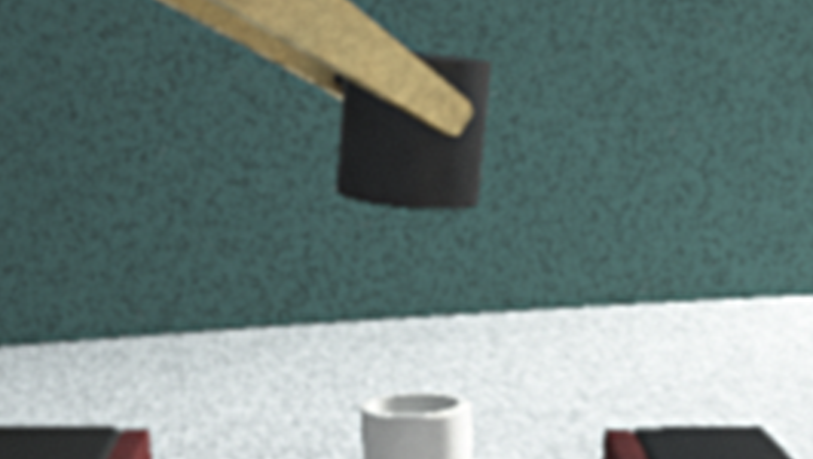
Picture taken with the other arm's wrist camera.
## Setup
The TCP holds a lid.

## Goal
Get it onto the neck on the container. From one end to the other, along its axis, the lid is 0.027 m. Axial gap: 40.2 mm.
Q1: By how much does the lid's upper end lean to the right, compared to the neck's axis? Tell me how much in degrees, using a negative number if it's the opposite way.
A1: 7
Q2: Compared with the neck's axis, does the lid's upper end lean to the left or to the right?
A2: right
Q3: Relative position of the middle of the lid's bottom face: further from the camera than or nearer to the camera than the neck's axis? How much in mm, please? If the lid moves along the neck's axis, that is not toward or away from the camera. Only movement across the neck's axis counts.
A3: Unclear from this view: probably between 5 mm nearer and 6 mm further. I'd look again from closer, or from another side.
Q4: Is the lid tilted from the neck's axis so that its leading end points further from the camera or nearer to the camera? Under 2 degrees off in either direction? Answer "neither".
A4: further
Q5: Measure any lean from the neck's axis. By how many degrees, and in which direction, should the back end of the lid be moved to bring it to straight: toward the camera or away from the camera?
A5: 6°, away from the camera
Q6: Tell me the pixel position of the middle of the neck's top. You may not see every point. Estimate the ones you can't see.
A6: (414, 403)
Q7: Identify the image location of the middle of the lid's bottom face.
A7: (406, 196)
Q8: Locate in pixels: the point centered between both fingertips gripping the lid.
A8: (438, 123)
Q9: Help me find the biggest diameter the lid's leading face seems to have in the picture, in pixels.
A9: 143
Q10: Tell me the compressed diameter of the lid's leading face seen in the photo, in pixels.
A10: 23
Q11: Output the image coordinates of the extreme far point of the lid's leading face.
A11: (407, 186)
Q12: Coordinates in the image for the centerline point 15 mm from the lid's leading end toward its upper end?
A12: (413, 118)
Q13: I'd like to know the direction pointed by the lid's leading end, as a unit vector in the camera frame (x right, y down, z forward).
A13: [-0.08, 0.94, 0.33]
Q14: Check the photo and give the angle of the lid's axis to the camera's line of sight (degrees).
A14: 81
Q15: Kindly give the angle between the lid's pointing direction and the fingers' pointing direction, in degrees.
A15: 60
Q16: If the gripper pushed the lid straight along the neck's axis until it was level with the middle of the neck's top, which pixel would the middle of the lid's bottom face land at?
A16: (414, 403)
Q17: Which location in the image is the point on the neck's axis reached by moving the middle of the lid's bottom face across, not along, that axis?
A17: (407, 196)
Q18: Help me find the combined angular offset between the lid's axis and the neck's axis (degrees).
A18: 9
